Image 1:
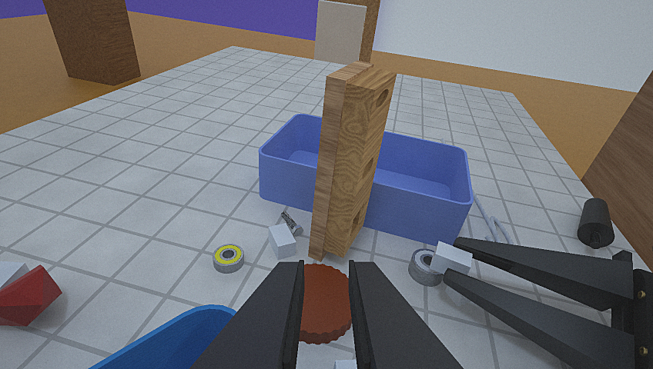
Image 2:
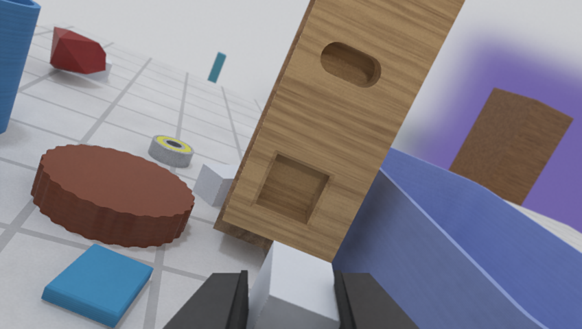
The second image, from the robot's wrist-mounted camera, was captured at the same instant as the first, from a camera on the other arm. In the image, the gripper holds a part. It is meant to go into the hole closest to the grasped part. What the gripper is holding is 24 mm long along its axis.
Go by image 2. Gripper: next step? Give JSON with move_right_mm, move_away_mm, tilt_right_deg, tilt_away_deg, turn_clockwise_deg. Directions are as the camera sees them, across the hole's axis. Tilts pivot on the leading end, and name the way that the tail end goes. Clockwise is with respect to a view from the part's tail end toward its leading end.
{"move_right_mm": 0.7, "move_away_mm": -1.8, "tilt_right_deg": 0, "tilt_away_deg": 0, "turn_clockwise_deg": 0}

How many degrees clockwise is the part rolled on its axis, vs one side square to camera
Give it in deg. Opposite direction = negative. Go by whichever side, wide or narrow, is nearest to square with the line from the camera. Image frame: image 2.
24

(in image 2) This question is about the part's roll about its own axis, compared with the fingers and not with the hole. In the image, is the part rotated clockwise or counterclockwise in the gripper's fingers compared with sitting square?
clockwise

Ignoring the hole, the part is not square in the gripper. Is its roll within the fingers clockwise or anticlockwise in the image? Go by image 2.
Clockwise
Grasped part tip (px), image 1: (434, 254)
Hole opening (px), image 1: (356, 222)
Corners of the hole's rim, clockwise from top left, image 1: (363, 205), (359, 225), (349, 240), (353, 220)
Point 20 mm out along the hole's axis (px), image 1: (380, 232)
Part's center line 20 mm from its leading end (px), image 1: (461, 265)
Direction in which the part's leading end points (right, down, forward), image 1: [-0.90, -0.32, 0.30]
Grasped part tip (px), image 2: (290, 277)
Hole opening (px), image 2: (292, 191)
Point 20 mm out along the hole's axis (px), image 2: (292, 210)
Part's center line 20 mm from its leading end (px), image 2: (290, 326)
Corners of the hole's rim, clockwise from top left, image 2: (277, 154), (330, 177), (306, 226), (254, 205)
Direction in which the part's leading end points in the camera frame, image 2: [0.00, -0.26, 0.97]
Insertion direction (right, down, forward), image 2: [0.00, -0.26, 0.97]
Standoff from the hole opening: 62 mm
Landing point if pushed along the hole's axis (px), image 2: (290, 195)
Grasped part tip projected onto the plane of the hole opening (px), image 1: (356, 224)
